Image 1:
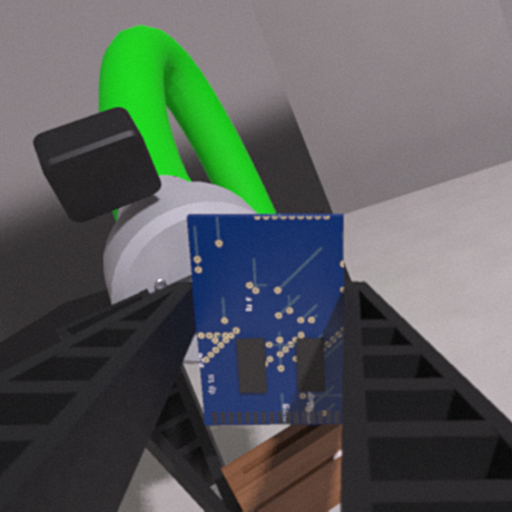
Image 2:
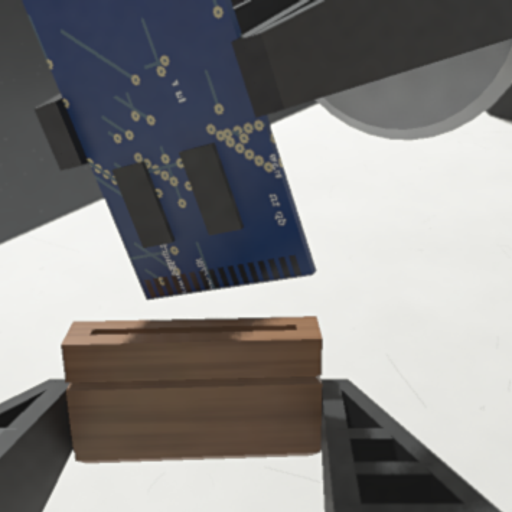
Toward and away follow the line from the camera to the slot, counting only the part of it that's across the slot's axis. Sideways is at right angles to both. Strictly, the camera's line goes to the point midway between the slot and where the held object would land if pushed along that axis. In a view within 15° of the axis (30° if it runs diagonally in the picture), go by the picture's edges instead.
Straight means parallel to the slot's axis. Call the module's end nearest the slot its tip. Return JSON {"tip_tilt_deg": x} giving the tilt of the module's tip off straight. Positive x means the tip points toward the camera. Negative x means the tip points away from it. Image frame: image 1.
{"tip_tilt_deg": 2}

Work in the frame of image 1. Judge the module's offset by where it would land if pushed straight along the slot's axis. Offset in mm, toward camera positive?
1 mm

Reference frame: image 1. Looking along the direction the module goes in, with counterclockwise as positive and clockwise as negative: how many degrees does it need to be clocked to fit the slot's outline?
29°

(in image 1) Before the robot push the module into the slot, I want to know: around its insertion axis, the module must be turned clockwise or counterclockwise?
Counterclockwise

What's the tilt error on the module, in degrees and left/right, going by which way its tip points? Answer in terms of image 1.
18° left

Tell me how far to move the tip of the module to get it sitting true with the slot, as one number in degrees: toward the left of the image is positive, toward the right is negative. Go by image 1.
-18°

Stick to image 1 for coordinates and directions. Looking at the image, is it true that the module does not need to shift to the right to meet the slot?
No

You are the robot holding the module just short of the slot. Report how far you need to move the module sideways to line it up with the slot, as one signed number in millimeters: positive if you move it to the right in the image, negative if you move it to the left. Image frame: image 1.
+6 mm

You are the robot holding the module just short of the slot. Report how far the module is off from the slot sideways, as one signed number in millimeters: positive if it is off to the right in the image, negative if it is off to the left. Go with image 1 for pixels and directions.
-6 mm
